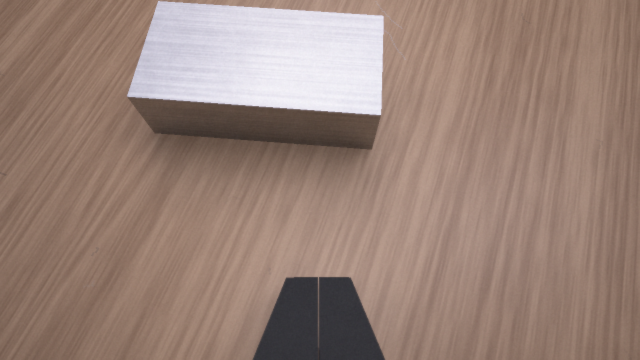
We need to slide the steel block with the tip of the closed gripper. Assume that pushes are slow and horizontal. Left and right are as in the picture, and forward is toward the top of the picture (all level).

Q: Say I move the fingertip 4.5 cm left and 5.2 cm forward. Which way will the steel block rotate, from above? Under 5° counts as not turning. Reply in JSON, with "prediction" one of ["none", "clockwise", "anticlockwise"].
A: {"prediction": "clockwise"}

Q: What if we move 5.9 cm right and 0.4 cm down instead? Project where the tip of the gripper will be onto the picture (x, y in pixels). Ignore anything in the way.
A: [548, 288]
